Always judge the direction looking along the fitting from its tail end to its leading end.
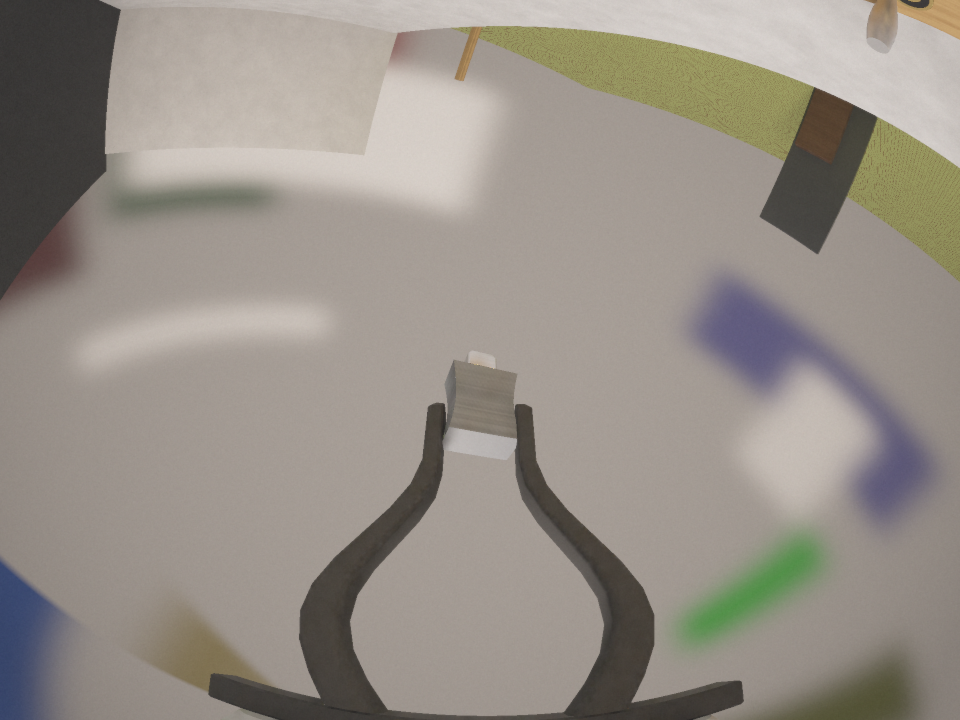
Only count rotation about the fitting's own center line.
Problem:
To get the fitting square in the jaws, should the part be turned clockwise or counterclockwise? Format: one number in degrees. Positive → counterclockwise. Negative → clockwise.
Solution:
17
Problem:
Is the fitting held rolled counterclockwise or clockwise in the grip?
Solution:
clockwise
